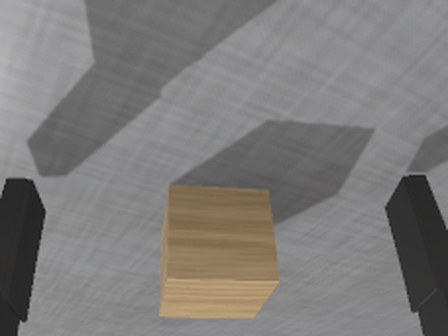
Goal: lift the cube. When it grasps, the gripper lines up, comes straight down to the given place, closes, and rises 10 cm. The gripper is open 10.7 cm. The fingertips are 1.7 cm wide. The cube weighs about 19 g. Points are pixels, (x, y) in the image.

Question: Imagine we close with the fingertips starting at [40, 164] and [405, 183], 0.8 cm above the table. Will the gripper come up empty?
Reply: Yes
